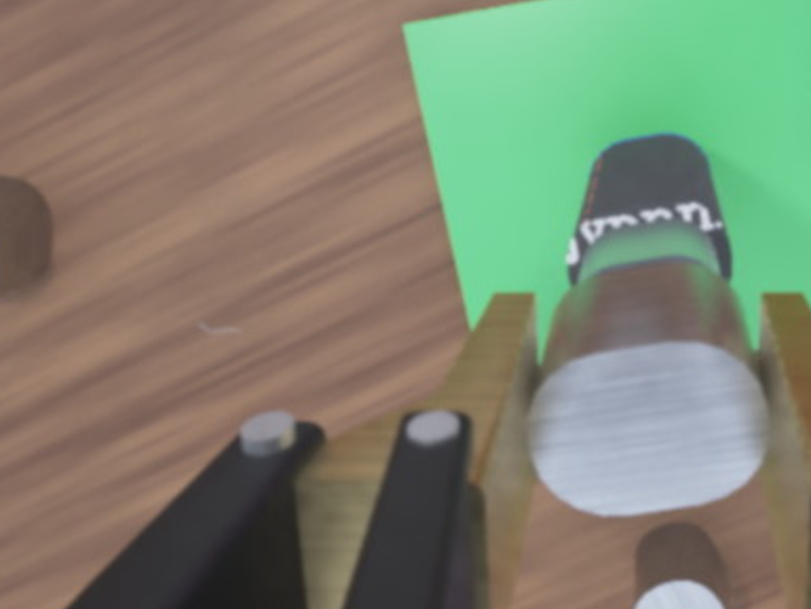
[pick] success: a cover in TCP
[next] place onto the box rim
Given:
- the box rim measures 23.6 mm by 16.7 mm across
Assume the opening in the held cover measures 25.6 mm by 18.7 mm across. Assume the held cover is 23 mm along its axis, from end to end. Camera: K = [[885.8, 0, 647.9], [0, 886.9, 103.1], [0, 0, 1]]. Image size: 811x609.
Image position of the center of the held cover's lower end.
(648, 336)
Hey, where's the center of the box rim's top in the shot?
(649, 310)
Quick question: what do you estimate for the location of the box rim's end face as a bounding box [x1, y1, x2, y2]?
[573, 255, 725, 365]
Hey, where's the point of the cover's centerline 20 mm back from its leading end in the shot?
(648, 416)
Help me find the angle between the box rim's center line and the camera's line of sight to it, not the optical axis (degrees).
23°
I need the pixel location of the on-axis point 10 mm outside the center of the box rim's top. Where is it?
(649, 338)
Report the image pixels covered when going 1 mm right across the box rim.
6.4
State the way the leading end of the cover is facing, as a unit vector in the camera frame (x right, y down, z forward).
[0.00, -0.24, 0.97]
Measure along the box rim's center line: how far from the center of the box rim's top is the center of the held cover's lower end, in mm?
9.1 mm
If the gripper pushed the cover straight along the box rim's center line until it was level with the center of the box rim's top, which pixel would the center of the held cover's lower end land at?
(648, 311)
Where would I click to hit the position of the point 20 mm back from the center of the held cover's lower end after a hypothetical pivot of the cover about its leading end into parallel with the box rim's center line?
(647, 405)
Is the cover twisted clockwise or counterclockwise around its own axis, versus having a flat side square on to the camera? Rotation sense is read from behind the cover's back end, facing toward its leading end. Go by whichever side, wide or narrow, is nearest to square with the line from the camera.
Counterclockwise
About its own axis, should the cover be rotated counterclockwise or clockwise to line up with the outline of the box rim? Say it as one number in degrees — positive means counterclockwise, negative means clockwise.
0
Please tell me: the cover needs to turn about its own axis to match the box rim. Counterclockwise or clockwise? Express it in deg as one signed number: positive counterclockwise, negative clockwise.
0
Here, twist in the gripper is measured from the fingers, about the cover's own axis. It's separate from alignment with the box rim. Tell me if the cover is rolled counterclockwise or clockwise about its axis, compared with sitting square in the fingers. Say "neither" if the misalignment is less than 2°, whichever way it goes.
Counterclockwise
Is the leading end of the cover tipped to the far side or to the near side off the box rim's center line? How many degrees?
Near side, 4°
